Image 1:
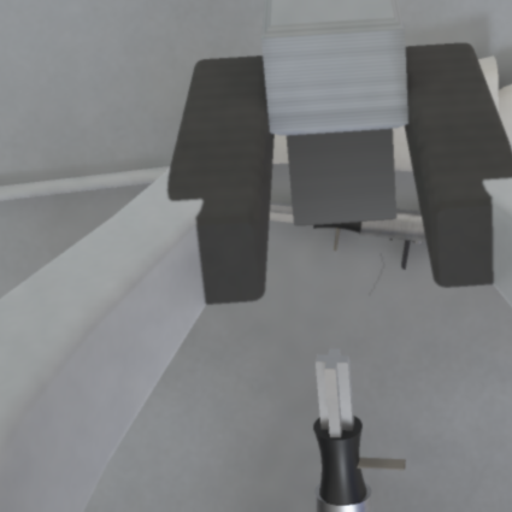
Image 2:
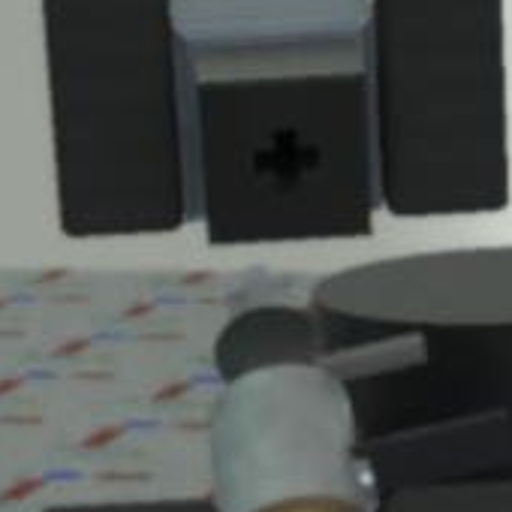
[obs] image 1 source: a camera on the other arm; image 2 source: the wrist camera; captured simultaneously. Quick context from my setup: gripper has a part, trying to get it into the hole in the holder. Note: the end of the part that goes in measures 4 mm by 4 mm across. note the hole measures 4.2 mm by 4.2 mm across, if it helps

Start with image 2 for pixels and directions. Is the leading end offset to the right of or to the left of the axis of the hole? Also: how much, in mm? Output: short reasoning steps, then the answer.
Leading end at (261, 296), hole at (286, 161)
Gap along the axis ≈ 23.9 mm
Pushed straight in, it lands at (248, 196)
Its miss has a component of 38.6 px left
Scale that way ≈ 15.04 px/mm
Offset = 38.6 / 15.04 = 2.6 mm
So: 2.6 mm left
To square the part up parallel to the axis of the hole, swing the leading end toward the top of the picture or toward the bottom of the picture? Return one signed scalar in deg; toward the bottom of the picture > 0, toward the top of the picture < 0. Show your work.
Leading end at (261, 296)
30 mm back along its center line: (285, 465)
If it were straight, that would be at (283, 465)
The difference has a component of 0.1 px toward the bottom of the picture
At about 18.93 px/mm, that's 0.1 / 18.93 = 0.0 mm
Its tail end leans asin(0.0 / 30) = 0° that way
So: 0
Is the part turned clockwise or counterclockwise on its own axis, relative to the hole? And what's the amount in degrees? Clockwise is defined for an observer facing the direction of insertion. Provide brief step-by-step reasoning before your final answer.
Across its leading end, its midline runs from (228, 304) to (294, 288)
Matched to the hole, that would run from (227, 298) to (295, 294)
So it's rolled about 10° counterclockwise
So: 10 deg counterclockwise
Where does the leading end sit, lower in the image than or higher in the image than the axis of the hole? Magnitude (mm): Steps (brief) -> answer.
Leading end at (261, 296), hole at (286, 161)
Gap along the axis ≈ 23.9 mm
Pushed straight in, it lands at (248, 196)
Its miss has a component of 34.1 px toward the bottom of the picture
Scale that way ≈ 14.74 px/mm
Offset = 34.1 / 14.74 = 2.3 mm
So: 2.3 mm lower
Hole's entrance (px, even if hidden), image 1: (343, 198)
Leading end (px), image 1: (332, 358)
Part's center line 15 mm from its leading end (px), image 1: (339, 452)
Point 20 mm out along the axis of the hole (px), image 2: (301, 240)
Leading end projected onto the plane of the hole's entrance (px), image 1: (319, 189)
